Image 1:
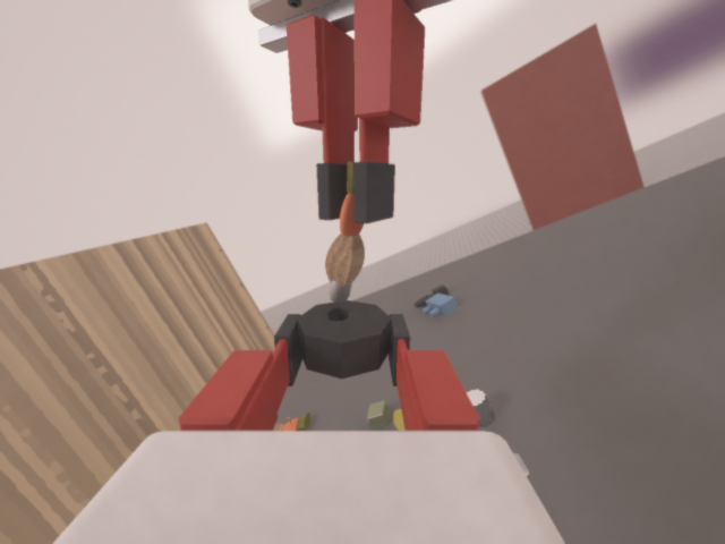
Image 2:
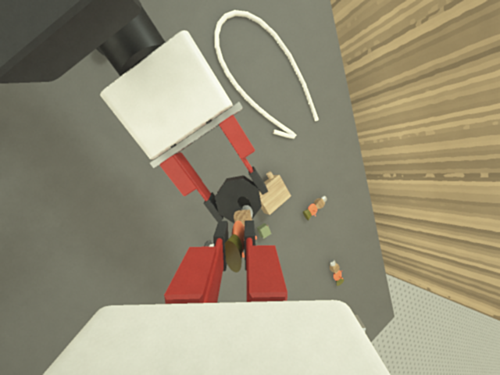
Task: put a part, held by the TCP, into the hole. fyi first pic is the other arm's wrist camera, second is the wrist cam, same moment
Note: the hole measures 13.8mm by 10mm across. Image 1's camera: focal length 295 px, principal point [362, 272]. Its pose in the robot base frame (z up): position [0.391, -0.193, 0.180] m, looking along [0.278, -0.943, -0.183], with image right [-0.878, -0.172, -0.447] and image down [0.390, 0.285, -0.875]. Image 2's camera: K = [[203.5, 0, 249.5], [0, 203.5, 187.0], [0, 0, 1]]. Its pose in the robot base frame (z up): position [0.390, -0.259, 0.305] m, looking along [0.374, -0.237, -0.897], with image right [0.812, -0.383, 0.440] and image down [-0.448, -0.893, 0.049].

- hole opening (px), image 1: [338, 313]
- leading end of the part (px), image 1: [338, 298]
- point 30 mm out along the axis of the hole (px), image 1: [336, 249]
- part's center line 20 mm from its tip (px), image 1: [346, 257]
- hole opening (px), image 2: [244, 203]
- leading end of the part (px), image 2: [247, 211]
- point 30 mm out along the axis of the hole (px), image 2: [243, 217]
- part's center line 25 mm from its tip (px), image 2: [242, 226]
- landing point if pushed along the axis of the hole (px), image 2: [247, 208]
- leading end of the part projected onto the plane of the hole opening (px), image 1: [339, 308]
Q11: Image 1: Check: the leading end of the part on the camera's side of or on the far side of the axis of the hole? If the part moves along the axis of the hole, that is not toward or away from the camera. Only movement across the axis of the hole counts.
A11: far side
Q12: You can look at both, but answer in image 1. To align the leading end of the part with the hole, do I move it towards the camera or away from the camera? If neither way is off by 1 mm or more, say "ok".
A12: towards
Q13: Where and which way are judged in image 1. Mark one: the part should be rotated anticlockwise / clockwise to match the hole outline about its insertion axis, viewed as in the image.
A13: anticlockwise
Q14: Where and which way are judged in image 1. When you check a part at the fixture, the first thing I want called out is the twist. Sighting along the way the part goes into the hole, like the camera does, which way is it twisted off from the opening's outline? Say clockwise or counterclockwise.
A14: clockwise
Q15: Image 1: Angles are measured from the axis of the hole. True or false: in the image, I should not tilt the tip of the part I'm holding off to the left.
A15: True
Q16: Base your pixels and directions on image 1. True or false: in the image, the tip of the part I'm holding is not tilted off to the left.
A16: False
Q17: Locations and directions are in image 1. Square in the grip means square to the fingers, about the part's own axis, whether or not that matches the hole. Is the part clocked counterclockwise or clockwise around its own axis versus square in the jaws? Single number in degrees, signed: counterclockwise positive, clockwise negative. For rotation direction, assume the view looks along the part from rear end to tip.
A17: 10
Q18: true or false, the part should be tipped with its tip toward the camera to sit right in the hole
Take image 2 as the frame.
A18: false
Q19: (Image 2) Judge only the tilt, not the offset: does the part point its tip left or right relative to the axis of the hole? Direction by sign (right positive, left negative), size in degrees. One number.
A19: 9
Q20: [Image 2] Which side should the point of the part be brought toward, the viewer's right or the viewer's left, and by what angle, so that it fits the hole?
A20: The viewer's left, 9°
